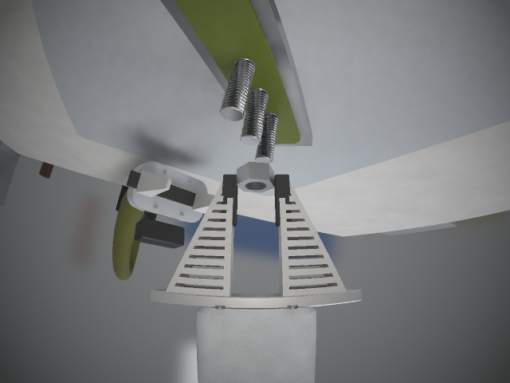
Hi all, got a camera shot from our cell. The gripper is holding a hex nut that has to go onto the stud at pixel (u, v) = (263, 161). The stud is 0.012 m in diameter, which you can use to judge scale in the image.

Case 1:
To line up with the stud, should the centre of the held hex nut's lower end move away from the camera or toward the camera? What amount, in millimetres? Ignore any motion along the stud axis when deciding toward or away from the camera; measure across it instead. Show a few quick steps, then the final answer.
Leading end at (255, 169), stud at (263, 161)
Gap along the axis ≈ 12.3 mm
Pushed straight on, it lands at (259, 151)
Its miss has a component of 8.9 px toward the camera
Scale that way ≈ 0.69 px/mm
Offset = 8.9 / 0.69 = 12.9 mm
Final answer: Away, 12.9 mm
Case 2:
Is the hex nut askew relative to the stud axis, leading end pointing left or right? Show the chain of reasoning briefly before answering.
Leading end at (255, 169)
10 mm back along its center line: (255, 185)
If it were straight, that would be at (253, 186)
The difference has a component of 2.7 px right
At about 1.77 px/mm, that's 2.7 / 1.77 = 1.5 mm
Its rear end leans asin(1.5 / 10) = 9° that way, so its leading end points left
Final answer: Left
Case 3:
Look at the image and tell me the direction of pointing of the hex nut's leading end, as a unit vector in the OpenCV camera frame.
[0.00, -0.93, 0.36]
